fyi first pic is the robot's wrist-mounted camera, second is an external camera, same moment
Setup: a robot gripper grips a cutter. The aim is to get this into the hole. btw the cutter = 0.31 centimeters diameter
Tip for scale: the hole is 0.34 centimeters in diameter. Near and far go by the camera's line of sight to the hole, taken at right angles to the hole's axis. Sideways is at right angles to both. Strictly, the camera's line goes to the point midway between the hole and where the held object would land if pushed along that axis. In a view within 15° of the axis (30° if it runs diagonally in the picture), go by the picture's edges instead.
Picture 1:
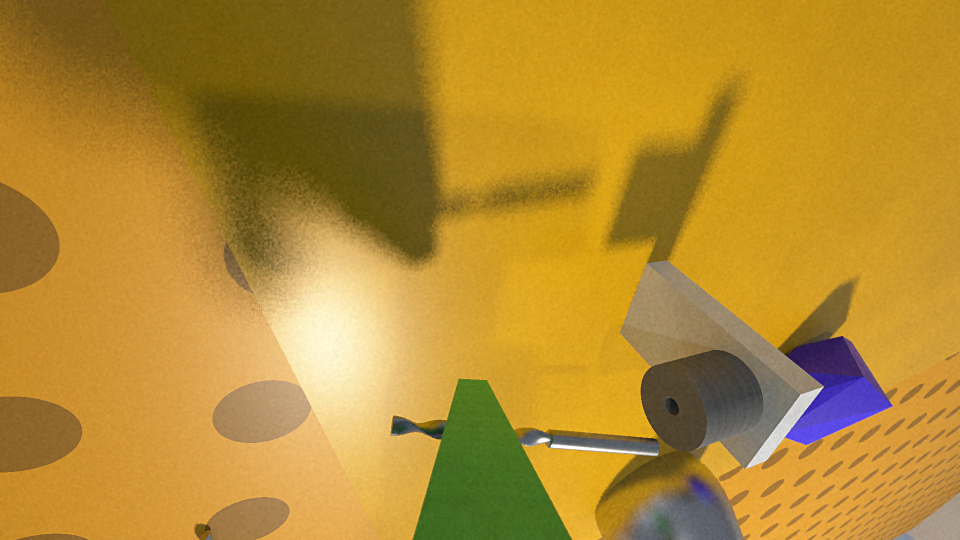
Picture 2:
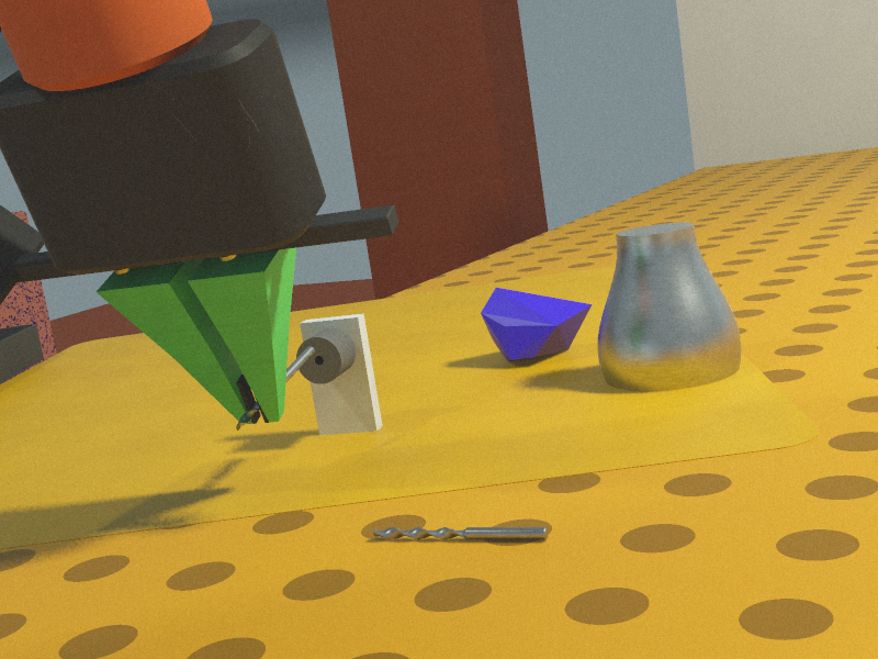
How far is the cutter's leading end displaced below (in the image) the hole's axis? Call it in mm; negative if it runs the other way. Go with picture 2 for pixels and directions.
-6.0
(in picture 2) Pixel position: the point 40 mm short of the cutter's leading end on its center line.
[253, 411]
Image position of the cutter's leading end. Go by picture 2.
[311, 349]
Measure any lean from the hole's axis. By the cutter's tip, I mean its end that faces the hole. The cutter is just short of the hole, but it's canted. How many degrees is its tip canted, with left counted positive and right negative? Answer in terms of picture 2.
-7°
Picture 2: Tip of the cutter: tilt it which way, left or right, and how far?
7° to the left
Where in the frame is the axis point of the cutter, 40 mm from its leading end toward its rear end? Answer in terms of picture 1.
[447, 430]
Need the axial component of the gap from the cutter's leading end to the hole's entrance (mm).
8.2 mm
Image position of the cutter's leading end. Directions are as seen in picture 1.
[655, 447]
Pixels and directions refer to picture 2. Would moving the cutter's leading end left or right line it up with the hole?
Left
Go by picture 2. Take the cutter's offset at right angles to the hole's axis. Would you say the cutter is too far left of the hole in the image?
No
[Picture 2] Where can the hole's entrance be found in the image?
[318, 360]
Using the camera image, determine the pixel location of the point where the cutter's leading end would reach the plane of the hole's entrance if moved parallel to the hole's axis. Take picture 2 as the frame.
[319, 344]
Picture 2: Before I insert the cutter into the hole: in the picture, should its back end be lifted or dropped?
Lifted
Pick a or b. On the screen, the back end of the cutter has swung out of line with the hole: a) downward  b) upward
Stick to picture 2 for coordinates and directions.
a
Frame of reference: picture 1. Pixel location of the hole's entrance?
[670, 407]
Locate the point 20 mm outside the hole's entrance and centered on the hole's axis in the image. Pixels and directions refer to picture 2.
[296, 374]
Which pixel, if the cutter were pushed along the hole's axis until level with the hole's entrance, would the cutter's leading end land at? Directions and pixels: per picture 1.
[688, 435]
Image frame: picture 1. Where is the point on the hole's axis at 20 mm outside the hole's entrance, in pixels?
[588, 432]
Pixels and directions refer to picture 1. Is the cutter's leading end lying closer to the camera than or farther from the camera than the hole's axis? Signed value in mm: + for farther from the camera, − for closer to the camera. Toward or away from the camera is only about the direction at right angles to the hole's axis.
-1.3
